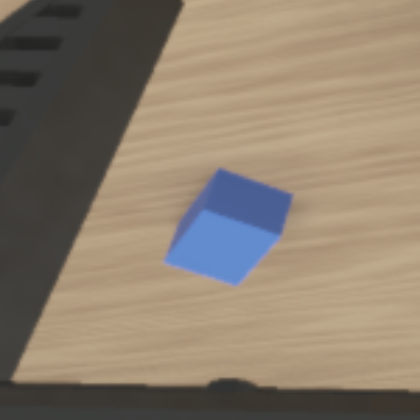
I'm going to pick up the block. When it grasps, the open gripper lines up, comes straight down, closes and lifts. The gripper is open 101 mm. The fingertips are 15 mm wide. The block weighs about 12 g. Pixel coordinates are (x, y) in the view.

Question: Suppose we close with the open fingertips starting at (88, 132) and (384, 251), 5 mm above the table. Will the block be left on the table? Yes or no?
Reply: No
